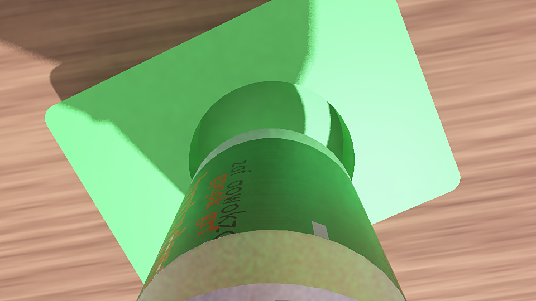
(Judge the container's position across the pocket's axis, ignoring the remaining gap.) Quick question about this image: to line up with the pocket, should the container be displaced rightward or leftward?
It should be displaced rightward.
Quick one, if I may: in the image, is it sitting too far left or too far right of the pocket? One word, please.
left
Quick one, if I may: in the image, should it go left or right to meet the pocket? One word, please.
right
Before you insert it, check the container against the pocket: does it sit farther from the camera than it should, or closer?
Farther
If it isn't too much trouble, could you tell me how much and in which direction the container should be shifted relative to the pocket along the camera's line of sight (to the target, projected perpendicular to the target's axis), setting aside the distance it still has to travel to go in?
8.3 mm toward the camera
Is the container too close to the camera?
No.
